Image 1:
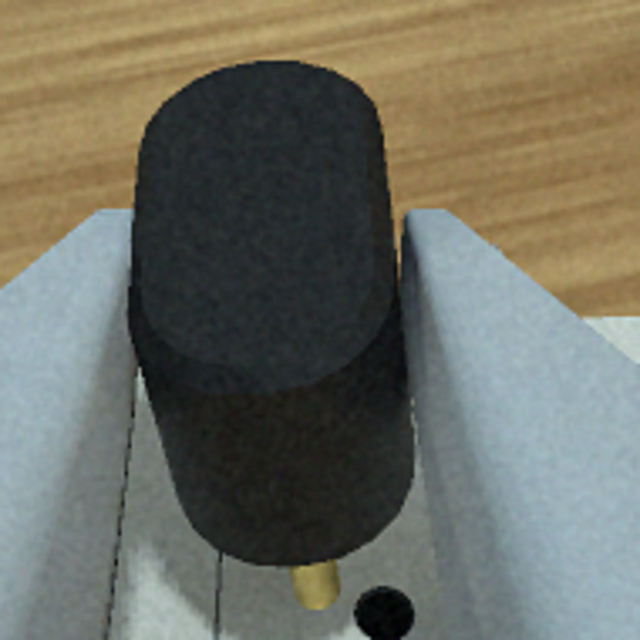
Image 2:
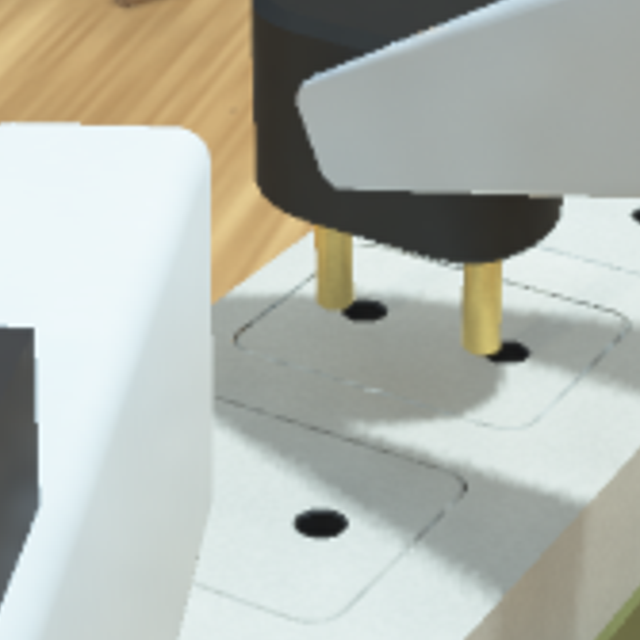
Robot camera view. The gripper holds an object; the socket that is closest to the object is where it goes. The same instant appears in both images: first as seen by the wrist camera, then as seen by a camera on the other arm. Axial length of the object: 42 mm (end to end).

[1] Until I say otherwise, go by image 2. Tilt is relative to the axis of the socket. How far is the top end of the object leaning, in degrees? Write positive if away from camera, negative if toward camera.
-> -5°

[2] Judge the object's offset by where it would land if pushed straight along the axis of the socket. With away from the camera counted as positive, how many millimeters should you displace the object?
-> 5.5 mm

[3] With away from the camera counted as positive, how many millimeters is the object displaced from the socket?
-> -5.5 mm

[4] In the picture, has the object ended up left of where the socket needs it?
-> Yes
